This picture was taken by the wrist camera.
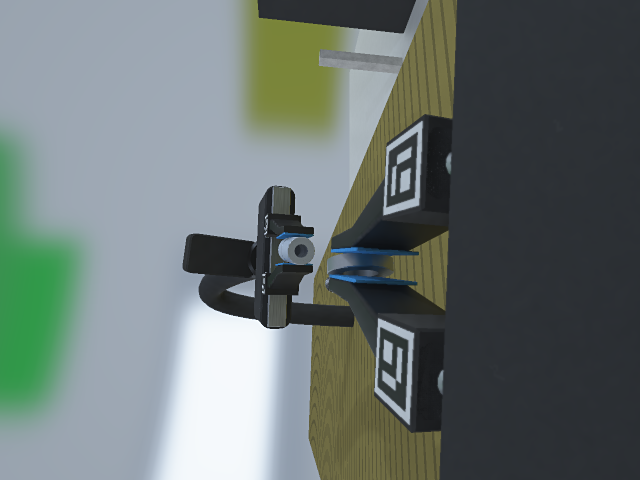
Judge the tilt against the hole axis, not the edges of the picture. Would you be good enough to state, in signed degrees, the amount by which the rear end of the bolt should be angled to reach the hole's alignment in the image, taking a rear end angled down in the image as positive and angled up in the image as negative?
+17°

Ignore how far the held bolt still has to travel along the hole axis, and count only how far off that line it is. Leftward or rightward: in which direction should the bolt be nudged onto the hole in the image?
Leftward

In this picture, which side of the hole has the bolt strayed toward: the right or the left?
It has strayed toward the right.

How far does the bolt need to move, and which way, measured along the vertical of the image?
13.9 mm toward the top

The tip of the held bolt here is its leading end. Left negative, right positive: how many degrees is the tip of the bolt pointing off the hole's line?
2°

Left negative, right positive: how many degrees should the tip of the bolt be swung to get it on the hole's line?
-2°
